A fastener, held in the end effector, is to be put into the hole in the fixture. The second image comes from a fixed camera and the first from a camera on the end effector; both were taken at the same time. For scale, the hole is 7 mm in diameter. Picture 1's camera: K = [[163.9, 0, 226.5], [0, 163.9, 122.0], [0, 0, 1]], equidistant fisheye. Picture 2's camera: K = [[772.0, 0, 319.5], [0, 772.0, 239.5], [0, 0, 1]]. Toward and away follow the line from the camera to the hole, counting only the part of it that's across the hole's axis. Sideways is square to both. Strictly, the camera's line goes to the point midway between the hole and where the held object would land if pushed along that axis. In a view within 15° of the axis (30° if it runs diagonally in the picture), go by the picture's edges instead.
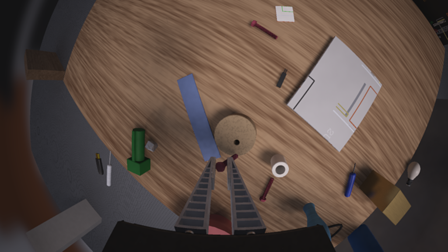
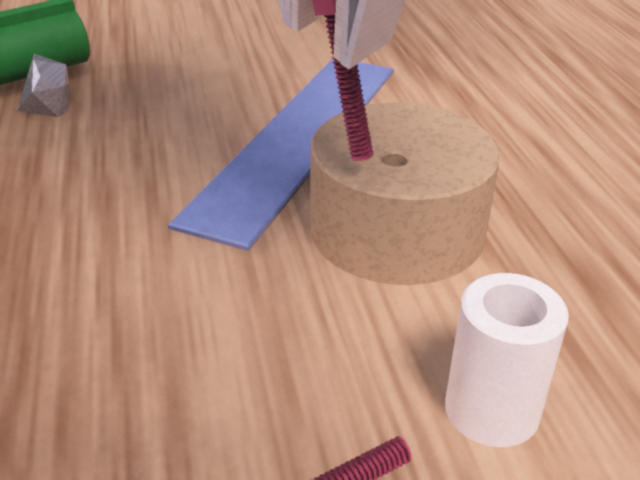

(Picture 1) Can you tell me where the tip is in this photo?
[236, 155]
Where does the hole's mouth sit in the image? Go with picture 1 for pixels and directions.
[236, 142]
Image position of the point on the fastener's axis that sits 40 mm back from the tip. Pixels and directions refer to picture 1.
[219, 167]
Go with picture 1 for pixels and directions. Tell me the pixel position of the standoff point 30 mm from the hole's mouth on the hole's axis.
[232, 149]
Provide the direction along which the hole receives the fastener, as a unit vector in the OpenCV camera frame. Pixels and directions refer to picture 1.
[0.20, -0.13, 0.97]
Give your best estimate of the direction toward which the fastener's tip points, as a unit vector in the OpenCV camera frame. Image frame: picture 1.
[0.46, -0.11, 0.88]
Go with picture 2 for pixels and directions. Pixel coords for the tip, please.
[362, 156]
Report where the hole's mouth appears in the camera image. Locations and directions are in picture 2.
[394, 158]
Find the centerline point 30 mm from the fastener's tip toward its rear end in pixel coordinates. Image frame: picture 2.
[340, 37]
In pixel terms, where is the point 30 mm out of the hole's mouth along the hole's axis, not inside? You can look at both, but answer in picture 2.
[403, 52]
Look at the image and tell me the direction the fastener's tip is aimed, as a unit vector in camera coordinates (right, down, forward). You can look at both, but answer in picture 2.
[0.19, 0.88, 0.43]
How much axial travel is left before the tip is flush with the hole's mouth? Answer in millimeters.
7.3 mm
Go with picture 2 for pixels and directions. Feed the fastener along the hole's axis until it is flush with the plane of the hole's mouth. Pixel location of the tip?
[361, 181]
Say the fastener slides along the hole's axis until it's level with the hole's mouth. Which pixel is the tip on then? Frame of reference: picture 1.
[237, 154]
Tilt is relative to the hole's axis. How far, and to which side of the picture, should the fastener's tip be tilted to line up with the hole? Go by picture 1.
14° to the left
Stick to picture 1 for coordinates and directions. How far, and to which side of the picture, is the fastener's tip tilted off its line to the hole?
14° to the right
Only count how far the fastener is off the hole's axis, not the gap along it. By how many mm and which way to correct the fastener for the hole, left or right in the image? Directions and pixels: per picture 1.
7.1 mm left
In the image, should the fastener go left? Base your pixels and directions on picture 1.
Yes
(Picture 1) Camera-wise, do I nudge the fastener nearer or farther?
nearer
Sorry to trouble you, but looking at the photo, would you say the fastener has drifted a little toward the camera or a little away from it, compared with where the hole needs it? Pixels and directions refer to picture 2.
toward
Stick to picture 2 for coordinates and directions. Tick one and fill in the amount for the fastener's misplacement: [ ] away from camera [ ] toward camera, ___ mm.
Toward camera, 12.4 mm
